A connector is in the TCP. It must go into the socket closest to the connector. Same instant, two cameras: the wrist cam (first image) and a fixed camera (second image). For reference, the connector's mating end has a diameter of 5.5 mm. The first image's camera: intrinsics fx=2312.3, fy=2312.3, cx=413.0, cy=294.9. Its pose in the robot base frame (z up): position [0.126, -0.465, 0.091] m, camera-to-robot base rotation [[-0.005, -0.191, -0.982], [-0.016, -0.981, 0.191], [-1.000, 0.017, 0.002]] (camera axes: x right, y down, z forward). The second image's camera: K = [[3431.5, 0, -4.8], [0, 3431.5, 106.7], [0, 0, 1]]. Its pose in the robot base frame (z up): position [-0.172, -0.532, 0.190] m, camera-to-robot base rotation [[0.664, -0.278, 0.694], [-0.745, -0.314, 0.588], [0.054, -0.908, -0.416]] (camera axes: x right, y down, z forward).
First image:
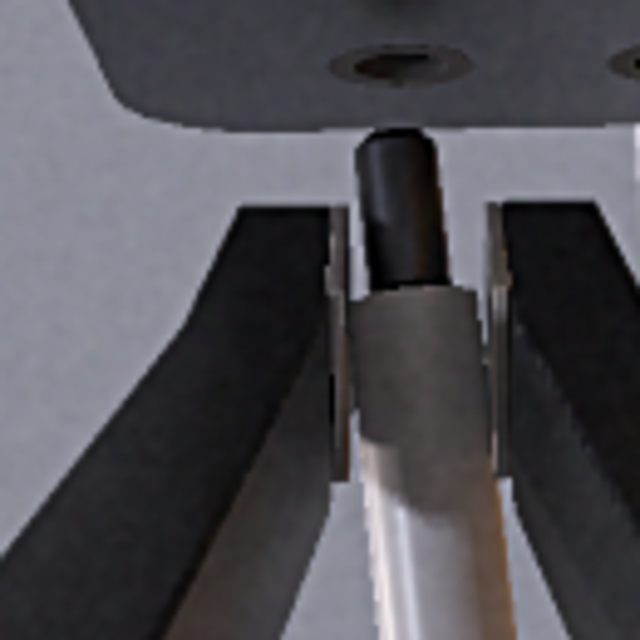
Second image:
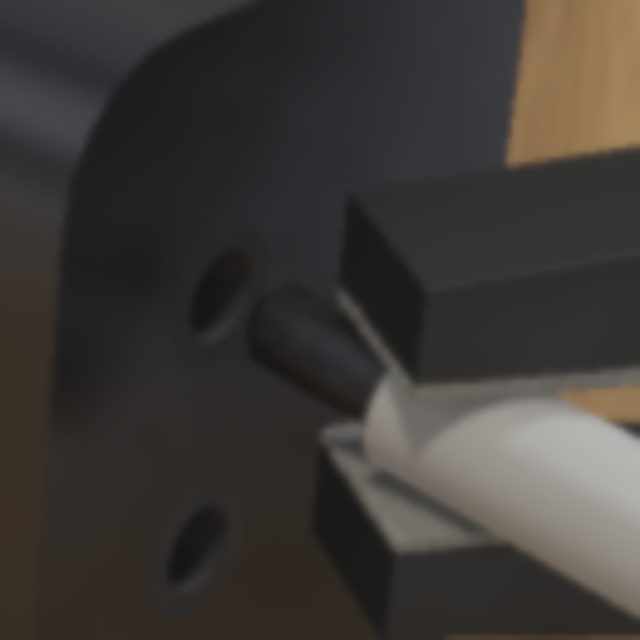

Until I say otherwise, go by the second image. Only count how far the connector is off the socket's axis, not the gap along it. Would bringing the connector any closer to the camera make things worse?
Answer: Yes

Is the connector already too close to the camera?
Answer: Yes

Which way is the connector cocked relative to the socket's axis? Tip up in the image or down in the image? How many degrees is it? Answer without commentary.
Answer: up, 5°

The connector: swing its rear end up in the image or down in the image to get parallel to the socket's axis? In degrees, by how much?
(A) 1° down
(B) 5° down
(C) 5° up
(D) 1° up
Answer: C

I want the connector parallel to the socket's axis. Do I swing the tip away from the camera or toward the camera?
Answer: away

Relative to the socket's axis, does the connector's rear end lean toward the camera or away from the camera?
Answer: away
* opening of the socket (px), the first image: (401, 66)
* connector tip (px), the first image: (393, 135)
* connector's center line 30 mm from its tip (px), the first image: (443, 594)
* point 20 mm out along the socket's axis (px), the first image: (405, 368)
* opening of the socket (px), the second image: (220, 295)
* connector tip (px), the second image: (266, 318)
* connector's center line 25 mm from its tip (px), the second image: (606, 509)
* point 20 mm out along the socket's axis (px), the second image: (489, 414)
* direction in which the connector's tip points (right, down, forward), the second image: [-0.73, -0.40, 0.56]
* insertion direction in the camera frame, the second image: [-0.75, -0.31, 0.59]
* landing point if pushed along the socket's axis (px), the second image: (209, 293)
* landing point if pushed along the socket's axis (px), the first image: (392, 71)

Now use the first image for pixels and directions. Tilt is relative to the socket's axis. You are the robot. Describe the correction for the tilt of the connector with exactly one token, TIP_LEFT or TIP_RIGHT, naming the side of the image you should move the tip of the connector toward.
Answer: TIP_RIGHT

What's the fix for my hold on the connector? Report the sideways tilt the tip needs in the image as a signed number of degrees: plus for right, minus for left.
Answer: 5°
